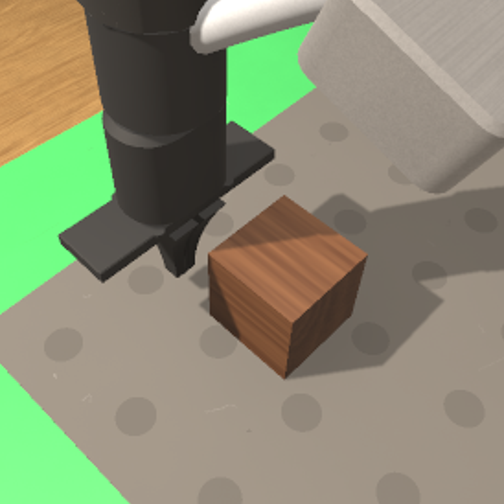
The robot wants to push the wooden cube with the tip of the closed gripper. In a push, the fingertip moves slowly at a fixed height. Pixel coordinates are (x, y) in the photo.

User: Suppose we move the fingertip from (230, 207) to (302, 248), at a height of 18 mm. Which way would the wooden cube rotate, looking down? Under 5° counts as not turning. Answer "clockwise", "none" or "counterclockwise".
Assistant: clockwise
